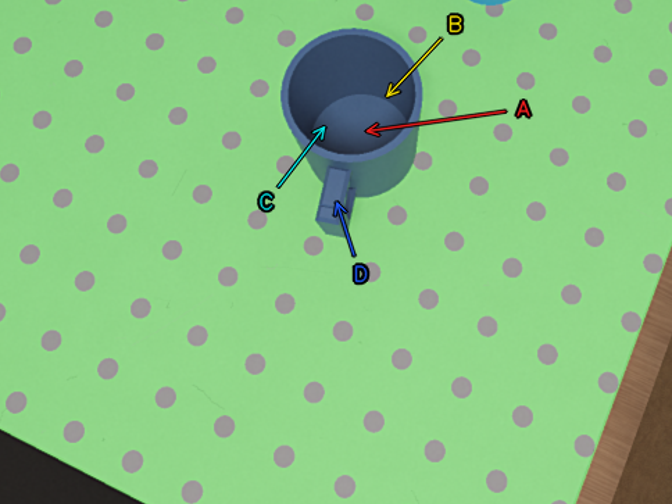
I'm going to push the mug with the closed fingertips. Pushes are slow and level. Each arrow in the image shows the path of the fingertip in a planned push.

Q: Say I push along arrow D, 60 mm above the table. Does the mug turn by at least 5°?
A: Yes
